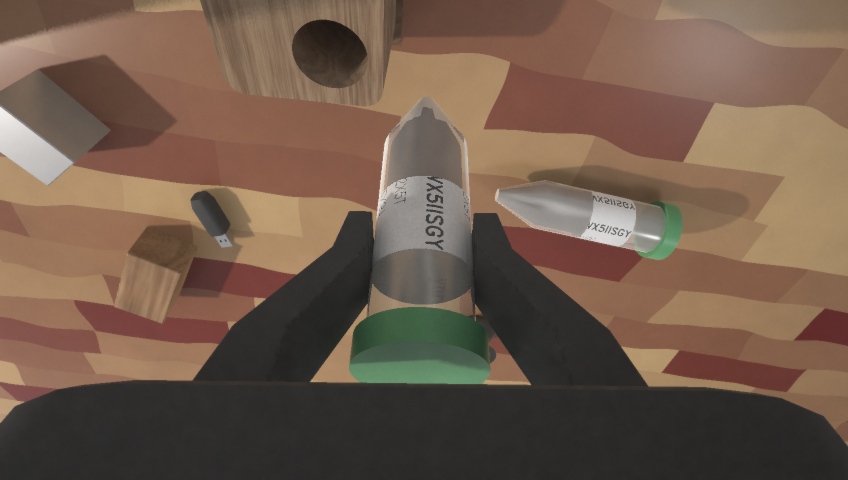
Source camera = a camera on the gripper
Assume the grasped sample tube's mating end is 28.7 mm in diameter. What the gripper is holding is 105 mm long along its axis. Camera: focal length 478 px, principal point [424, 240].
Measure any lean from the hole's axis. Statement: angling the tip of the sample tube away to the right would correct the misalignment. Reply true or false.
true
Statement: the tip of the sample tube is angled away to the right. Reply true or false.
false
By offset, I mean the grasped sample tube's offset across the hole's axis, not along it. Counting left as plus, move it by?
39.6 mm
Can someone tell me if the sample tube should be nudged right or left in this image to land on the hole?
It should be nudged left.
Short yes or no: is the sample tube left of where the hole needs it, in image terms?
No
